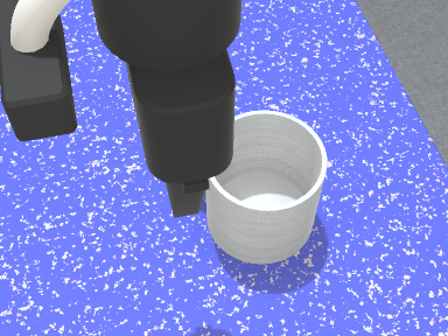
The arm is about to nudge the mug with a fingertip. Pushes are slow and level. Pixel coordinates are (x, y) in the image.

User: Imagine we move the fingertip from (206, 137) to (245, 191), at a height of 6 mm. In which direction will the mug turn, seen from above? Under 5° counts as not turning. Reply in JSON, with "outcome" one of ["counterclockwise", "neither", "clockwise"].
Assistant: {"outcome": "neither"}
